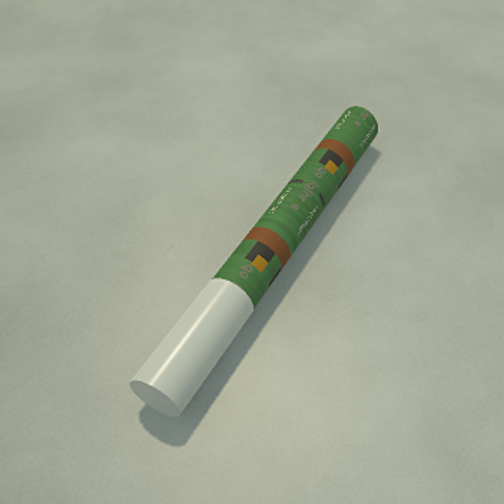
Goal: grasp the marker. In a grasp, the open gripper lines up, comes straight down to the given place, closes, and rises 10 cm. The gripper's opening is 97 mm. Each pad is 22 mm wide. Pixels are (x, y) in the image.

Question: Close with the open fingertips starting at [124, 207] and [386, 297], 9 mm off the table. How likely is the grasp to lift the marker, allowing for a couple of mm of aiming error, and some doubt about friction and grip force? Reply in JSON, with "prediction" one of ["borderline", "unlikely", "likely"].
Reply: {"prediction": "borderline"}
